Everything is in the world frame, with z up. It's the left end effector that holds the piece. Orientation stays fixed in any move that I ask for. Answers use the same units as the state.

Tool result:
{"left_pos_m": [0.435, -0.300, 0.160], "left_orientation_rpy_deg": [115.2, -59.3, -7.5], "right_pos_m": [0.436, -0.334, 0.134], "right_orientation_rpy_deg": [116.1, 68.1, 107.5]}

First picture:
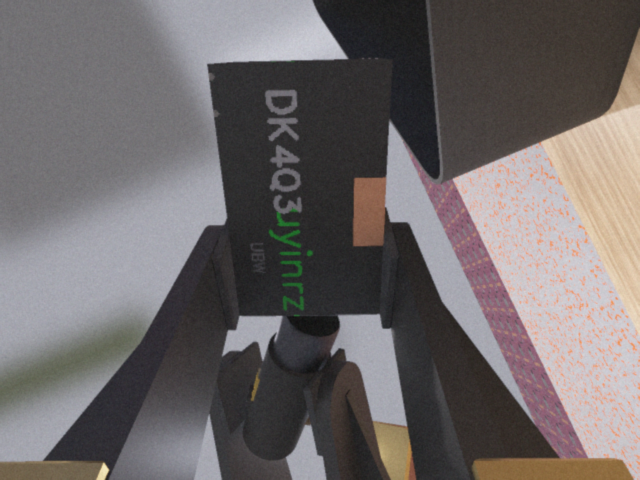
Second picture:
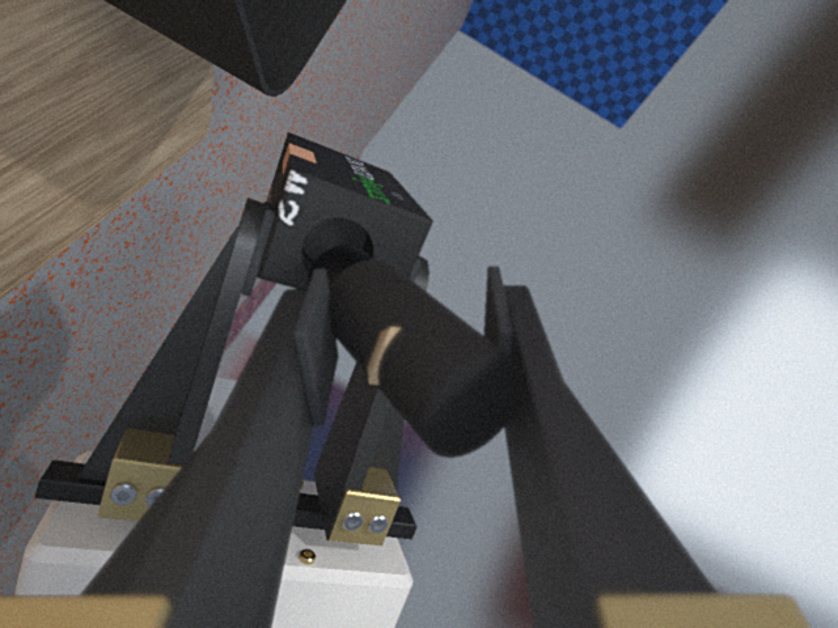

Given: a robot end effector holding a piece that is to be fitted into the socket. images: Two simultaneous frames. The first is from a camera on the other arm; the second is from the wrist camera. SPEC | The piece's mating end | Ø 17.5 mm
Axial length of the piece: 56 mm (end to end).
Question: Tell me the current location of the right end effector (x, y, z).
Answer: [0.436, -0.334, 0.134]
